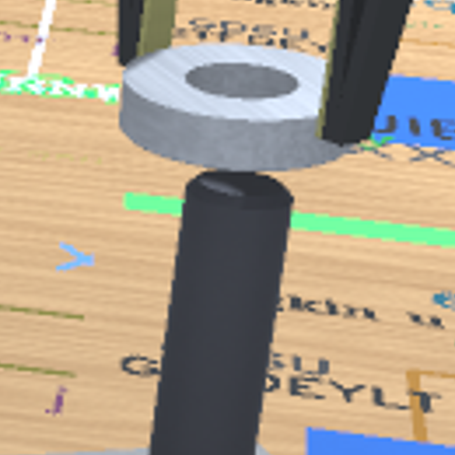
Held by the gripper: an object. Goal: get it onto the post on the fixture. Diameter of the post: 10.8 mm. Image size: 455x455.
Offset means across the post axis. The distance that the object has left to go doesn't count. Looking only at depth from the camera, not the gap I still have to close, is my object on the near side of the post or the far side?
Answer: It's on the far side.
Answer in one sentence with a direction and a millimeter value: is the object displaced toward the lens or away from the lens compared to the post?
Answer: It is displaced 2.6 mm away from the lens.
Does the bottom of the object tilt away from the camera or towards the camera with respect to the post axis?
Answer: away
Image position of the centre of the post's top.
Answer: [240, 182]
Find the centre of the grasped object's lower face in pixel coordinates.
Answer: [236, 131]
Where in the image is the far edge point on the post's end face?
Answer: [242, 169]
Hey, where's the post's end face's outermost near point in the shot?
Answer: [239, 195]
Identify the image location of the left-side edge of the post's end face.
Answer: [197, 176]
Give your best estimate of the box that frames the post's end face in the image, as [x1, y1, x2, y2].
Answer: [197, 168, 284, 196]
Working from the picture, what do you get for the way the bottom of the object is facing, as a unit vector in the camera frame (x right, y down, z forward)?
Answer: [0.01, 0.92, 0.40]
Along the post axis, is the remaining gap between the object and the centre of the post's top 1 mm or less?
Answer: no
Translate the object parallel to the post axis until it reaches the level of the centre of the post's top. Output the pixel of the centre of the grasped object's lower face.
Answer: [230, 173]
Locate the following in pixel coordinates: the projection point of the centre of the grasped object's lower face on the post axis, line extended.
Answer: [246, 140]
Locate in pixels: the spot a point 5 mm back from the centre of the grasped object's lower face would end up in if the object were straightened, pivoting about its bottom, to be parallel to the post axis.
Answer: [243, 84]
